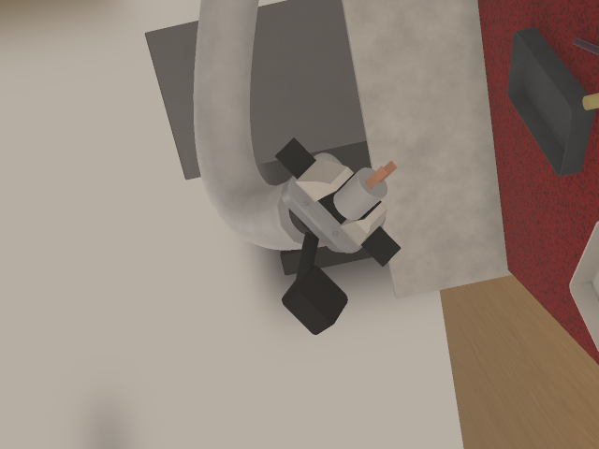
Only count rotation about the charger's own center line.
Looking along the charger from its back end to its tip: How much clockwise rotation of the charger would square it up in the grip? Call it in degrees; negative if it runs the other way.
13
